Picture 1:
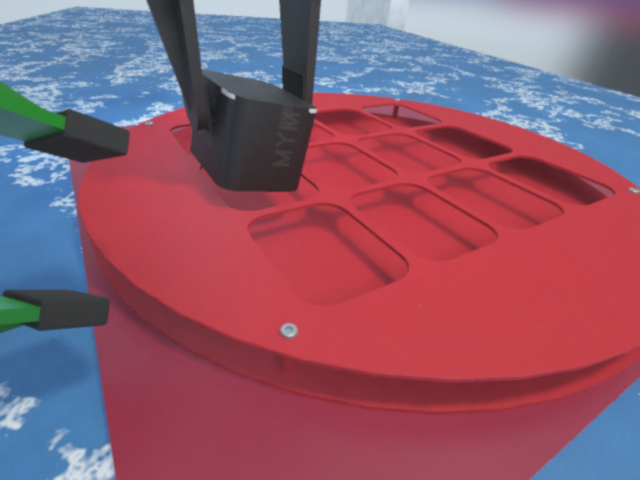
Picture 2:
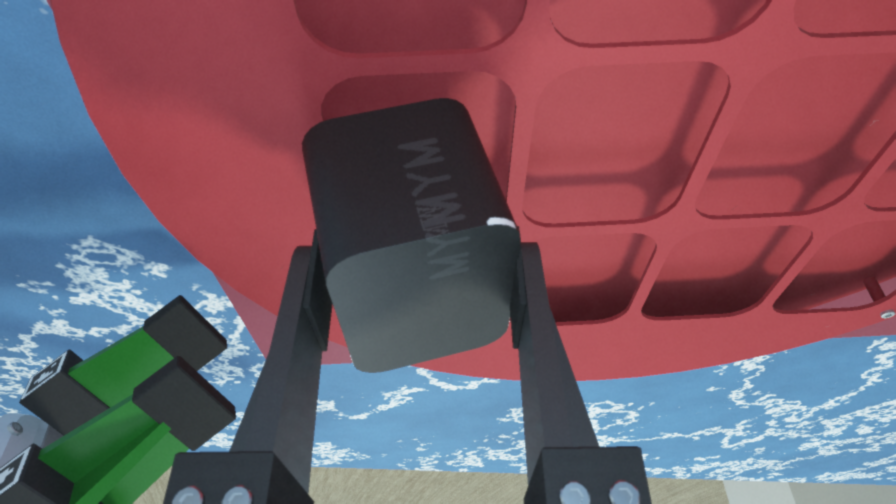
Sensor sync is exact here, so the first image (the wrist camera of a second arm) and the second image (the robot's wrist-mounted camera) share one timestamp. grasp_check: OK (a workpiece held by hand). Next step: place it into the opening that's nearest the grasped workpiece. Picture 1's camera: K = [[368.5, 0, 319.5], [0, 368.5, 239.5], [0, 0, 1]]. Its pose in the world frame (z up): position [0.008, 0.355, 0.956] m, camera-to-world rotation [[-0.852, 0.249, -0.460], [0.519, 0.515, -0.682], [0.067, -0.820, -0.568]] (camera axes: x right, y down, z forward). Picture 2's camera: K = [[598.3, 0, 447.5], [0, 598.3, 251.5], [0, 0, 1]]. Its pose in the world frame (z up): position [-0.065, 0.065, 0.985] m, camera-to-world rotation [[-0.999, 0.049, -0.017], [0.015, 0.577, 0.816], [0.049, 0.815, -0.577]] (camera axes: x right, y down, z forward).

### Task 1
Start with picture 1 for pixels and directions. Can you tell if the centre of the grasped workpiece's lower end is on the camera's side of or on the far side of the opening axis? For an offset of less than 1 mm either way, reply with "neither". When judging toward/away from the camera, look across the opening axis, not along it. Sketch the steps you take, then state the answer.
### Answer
Picture 1: leading end at [242, 168], opening at [257, 177]
Picture 2: leading end at [394, 187], opening at [423, 165]
Let g be the gap along the axis, d the offset away from picture 1's camera, and s the offset to the right in picture 1
s ≈ -7.3 mm
In picture 1 it looks 4.8 mm out along the axis: 0.9 g + 0.43 d + 0.01 s = 4.8
In picture 2 it looks 5.4 mm out along the axis: 0.73 g - 0.65 d + 0.24 s = 5.4
Solving: g = 6.9 mm, d = -3.2 mm
Answer: Camera's side
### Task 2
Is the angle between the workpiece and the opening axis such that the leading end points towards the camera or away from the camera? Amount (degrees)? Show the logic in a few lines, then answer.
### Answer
If it were straight, the workpiece would be seen about 66° from end-on
It's seen about 71° from end-on
Its tail end leans 71 - 66 = 5° away from the camera, so its leading end points towards the camera
Answer: Towards, 5 degrees
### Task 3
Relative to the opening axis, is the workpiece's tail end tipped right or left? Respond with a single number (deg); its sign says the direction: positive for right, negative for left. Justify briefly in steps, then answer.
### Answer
Leading end at [242, 168]
30 mm back along its center line: [252, 108]
If it were straight, that would be at [239, 108]
The difference has a component of 13.0 px right
At about 2.17 px/mm, that's 13.0 / 2.17 = 6.0 mm
Its tail end leans asin(6.0 / 30) = 12° that way, so its leading end points left
Answer: 12
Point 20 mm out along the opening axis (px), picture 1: [256, 141]
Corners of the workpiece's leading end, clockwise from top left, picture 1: [186, 146], [258, 151], [303, 192], [221, 191]
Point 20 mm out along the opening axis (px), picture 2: [425, 222]
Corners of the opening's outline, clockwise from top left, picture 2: [312, 78], [520, 68], [503, 230], [351, 237]
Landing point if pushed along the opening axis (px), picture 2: [394, 168]
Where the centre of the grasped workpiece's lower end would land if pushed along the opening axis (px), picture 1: [243, 180]
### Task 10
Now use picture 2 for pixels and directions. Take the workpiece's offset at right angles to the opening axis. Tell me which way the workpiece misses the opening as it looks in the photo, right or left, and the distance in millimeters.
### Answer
Left, 8.0 millimeters
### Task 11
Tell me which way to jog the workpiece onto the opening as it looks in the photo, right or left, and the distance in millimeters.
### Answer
Right, 8.0 millimeters
